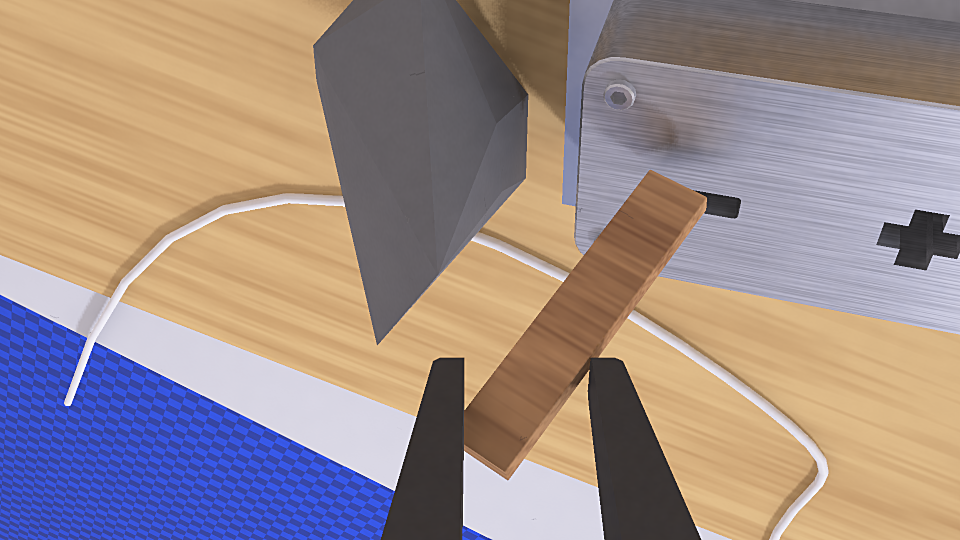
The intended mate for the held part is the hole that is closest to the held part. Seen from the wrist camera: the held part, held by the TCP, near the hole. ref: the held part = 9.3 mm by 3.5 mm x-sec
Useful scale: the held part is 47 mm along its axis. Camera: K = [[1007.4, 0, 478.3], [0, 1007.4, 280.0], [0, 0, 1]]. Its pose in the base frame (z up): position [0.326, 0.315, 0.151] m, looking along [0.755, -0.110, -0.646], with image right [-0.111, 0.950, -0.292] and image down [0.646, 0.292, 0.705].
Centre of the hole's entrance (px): (705, 203)
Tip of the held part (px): (677, 190)
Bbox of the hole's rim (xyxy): [670, 186, 741, 219]
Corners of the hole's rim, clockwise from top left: (673, 186), (741, 198), (737, 219), (670, 207)
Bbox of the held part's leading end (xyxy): [649, 168, 707, 211]
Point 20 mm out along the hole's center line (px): (683, 300)
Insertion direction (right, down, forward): [0.29, -0.70, 0.65]
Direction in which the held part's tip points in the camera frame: [0.60, -0.74, 0.32]
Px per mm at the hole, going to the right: 6.9
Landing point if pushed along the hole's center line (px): (682, 169)
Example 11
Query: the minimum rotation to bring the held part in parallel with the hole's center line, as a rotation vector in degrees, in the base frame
[-19, -18, 0]
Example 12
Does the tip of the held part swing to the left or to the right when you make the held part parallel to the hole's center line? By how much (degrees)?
20° left
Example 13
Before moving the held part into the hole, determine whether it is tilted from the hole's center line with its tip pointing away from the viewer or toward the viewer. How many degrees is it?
17° toward
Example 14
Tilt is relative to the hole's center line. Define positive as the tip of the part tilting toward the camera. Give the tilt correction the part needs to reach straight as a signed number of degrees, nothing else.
-17
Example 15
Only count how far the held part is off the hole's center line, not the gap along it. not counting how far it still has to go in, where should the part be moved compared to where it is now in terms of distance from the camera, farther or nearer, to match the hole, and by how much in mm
farther, 5 mm
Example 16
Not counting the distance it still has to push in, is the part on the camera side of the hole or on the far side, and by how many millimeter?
On the camera side, 5 mm.
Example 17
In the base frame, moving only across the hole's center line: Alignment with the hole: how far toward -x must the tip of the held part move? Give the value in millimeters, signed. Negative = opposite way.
-5
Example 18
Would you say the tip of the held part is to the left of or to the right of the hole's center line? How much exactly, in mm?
4 mm left
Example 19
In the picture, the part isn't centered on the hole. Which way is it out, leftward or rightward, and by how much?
Leftward, 4 mm
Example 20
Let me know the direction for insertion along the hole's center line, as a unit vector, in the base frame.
[0.00, 0.00, -1.00]
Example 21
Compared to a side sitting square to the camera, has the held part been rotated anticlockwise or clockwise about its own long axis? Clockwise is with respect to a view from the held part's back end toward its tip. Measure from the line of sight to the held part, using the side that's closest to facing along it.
Anticlockwise
